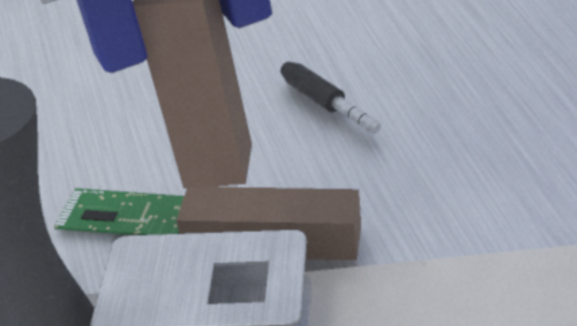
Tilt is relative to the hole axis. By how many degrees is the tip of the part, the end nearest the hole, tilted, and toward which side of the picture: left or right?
3° to the right
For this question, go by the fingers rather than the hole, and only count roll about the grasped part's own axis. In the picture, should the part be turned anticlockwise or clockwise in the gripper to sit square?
anticlockwise
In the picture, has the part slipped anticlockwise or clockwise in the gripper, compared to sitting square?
clockwise
